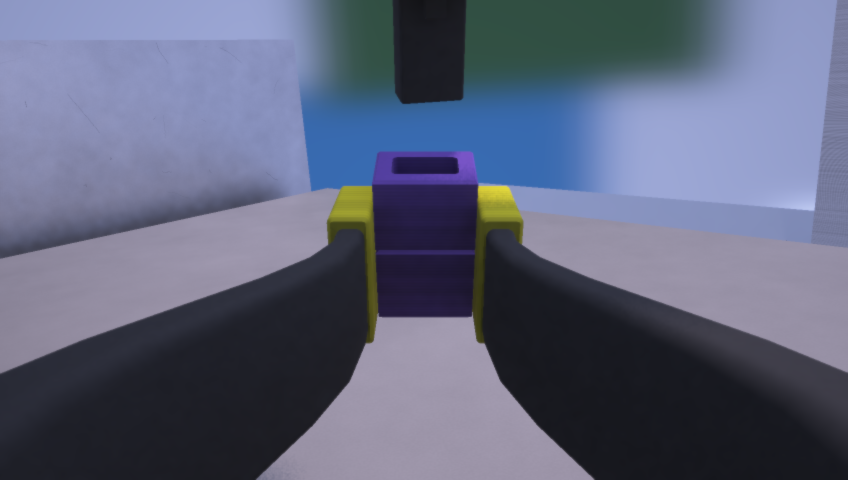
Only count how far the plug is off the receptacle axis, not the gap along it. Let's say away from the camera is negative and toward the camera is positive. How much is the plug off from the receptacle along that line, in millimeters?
-4.2 mm
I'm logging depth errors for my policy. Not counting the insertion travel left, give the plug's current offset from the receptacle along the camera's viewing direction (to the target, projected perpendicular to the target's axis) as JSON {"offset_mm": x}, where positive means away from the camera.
{"offset_mm": 4.2}
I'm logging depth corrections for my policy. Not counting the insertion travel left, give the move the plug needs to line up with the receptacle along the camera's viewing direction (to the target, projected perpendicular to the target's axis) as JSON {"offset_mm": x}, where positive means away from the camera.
{"offset_mm": -4.2}
